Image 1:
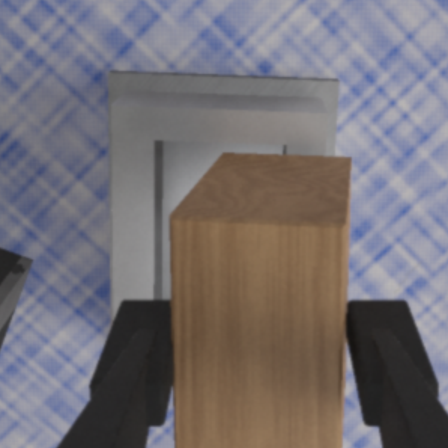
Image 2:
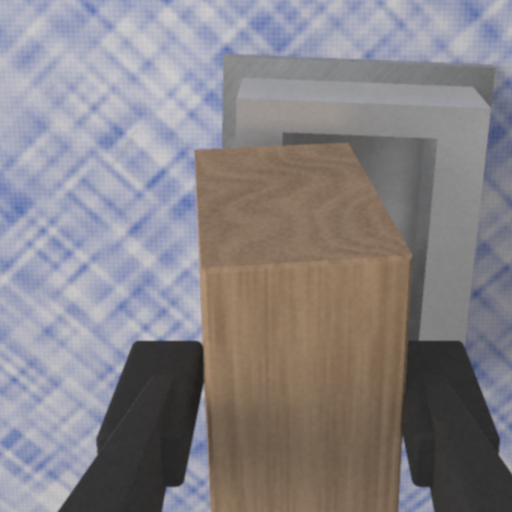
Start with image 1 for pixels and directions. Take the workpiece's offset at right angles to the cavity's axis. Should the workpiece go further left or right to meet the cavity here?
left
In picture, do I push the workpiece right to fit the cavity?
No
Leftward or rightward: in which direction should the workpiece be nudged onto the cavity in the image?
Leftward
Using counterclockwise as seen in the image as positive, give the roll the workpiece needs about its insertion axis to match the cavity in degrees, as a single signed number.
-2
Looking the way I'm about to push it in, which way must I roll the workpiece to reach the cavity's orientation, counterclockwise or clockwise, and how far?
Clockwise, 2°.
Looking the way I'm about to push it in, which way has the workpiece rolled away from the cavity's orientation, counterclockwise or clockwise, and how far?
Counterclockwise, 2°.
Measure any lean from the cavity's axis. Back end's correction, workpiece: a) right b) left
a
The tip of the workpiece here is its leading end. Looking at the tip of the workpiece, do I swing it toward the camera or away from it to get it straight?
Toward
